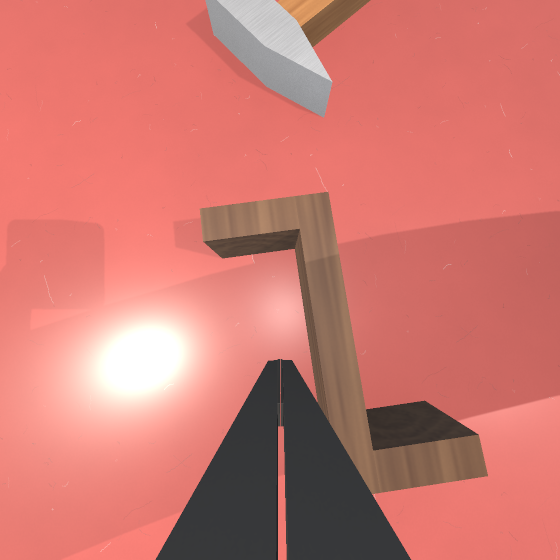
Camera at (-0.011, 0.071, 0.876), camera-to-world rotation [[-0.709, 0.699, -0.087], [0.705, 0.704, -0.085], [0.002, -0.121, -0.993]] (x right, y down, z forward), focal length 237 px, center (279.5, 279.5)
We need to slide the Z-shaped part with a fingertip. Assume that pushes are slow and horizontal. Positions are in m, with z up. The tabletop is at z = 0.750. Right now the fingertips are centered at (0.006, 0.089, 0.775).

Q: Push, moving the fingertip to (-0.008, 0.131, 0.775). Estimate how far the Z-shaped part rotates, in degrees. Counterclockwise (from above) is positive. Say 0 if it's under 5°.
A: 18
